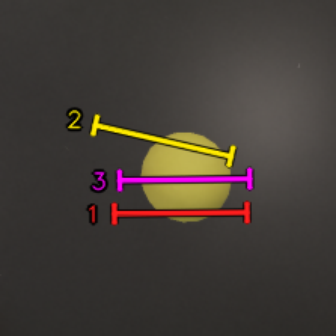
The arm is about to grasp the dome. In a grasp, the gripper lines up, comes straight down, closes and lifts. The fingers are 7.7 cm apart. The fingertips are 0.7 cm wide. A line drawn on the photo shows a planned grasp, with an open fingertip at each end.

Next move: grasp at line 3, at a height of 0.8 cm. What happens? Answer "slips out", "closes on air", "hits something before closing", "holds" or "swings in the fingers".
holds
